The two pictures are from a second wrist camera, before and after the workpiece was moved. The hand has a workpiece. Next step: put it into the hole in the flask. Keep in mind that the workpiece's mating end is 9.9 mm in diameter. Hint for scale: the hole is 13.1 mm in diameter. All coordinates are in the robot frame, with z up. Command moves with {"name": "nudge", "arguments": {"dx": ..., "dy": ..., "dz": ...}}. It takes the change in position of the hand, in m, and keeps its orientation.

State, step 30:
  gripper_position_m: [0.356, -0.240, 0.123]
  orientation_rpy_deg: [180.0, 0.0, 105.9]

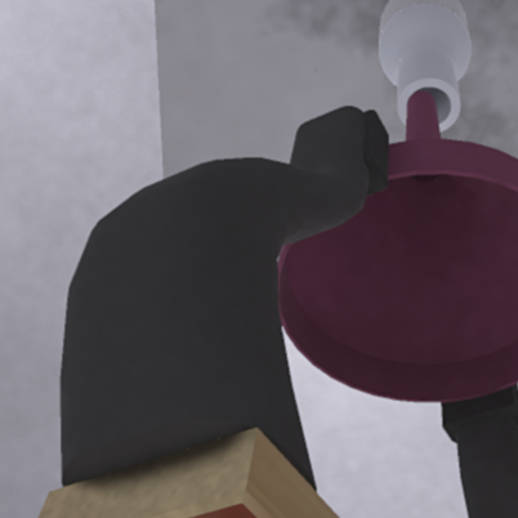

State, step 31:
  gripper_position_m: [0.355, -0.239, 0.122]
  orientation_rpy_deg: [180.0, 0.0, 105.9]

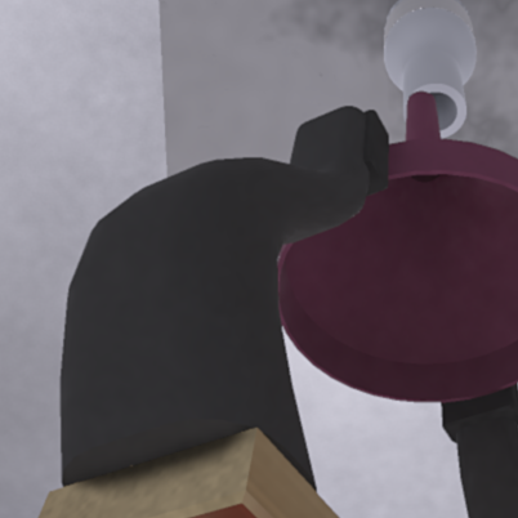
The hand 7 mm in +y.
{"name": "nudge", "arguments": {"dx": 0.000, "dy": 0.007, "dz": 0.000}}
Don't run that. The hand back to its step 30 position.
{"name": "nudge", "arguments": {"dx": 0.001, "dy": -0.001, "dz": 0.001}}
